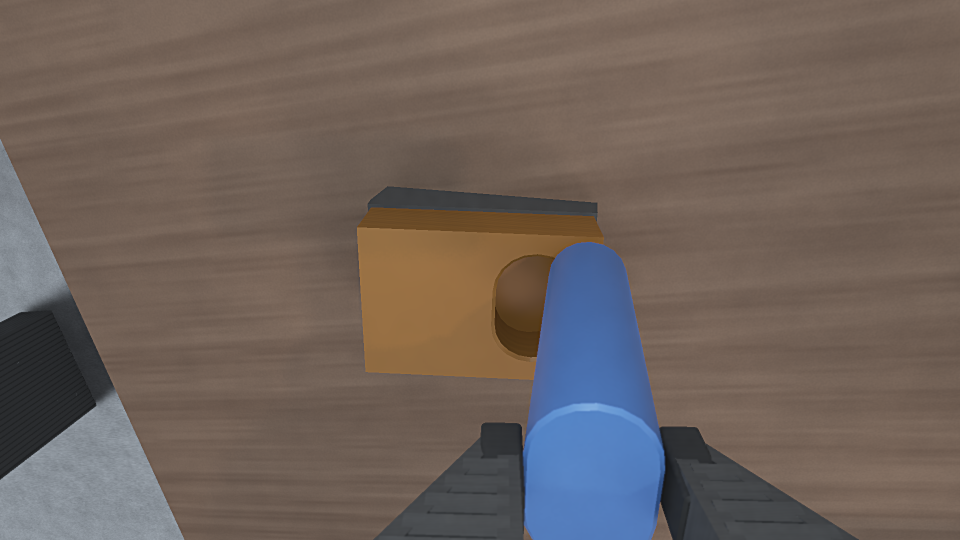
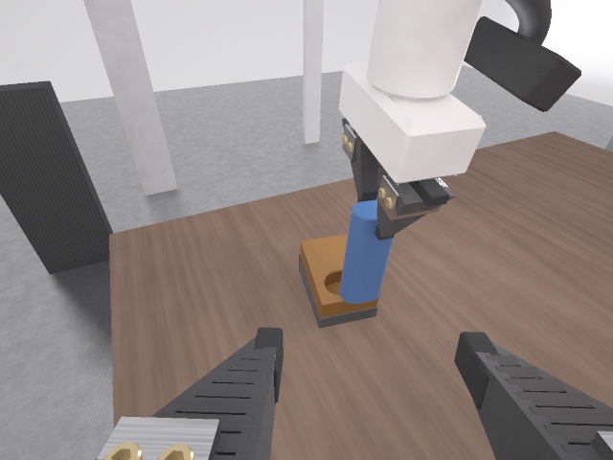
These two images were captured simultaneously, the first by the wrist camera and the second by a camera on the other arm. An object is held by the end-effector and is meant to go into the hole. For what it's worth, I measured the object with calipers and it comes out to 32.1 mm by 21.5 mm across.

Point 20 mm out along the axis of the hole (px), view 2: (348, 265)

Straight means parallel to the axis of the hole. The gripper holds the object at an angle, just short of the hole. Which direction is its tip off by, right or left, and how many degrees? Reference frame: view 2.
Right, 2 degrees

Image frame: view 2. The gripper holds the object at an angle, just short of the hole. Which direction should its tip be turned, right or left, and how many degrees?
Left, 2 degrees
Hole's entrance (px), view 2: (344, 281)

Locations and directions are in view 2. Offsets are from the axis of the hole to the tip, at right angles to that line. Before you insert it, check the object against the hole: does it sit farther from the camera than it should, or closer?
Closer

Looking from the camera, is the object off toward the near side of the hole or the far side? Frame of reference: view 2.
Near side
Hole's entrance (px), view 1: (534, 310)

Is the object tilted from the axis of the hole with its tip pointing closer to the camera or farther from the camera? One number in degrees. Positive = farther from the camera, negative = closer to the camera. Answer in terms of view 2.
-8
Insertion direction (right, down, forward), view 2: [-0.04, 0.70, 0.71]
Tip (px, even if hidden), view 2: (359, 292)
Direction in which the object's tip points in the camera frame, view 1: [0.17, -0.35, 0.92]

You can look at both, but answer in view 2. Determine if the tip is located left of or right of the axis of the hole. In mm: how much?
Right, 12.8 mm

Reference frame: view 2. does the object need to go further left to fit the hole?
yes
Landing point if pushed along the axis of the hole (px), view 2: (358, 294)
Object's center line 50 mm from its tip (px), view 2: (369, 243)
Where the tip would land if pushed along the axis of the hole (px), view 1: (585, 292)
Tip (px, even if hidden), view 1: (585, 294)

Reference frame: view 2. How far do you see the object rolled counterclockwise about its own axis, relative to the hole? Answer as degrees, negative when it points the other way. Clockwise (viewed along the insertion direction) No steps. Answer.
+2
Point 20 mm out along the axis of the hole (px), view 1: (538, 346)
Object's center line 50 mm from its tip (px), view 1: (587, 392)
